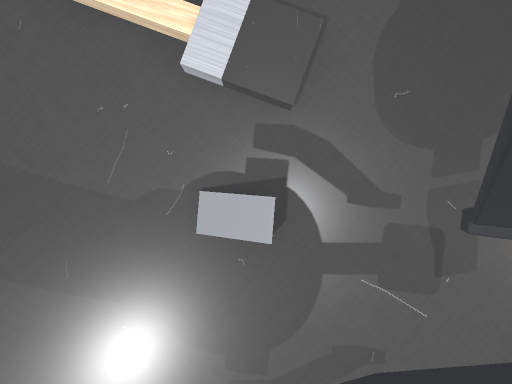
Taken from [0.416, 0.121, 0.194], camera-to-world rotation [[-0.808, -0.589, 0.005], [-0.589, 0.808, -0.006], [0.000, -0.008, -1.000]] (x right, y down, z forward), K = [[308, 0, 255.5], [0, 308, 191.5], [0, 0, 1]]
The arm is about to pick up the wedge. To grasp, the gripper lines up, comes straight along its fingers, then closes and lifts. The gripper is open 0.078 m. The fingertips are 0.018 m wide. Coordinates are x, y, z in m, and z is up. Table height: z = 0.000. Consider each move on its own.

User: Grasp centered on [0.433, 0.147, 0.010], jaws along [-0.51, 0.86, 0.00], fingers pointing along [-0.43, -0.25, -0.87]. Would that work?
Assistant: No.

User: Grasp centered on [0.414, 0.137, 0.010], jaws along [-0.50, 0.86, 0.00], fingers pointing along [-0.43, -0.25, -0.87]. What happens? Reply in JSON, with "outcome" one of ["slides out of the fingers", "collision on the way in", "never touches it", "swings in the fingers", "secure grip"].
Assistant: {"outcome": "secure grip"}

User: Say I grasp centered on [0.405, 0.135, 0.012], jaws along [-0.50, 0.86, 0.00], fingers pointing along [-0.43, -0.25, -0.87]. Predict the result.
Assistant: It's held firmly, and lifts cleanly.

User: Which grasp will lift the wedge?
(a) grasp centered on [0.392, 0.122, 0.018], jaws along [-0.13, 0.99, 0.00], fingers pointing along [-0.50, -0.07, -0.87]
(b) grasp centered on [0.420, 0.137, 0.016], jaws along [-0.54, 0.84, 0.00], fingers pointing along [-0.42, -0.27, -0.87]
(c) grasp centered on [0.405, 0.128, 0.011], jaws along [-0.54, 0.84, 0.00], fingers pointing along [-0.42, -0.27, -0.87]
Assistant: (c)

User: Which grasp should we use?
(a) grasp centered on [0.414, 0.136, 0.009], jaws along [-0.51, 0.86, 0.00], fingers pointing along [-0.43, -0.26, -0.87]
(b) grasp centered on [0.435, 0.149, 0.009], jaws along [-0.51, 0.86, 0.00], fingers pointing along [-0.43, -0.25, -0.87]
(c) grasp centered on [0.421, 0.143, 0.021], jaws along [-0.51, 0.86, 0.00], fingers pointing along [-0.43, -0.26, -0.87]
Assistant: (a)

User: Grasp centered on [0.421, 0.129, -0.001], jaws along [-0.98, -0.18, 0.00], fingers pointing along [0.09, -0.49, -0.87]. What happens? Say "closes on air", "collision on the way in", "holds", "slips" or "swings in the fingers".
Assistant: collision on the way in

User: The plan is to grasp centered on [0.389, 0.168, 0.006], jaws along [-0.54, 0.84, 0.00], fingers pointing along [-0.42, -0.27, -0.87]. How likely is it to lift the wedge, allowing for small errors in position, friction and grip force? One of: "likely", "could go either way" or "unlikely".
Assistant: unlikely

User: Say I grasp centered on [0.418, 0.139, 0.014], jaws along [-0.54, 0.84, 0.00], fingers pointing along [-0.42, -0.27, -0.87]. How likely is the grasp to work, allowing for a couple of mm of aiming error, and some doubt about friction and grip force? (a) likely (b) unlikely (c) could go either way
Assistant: c
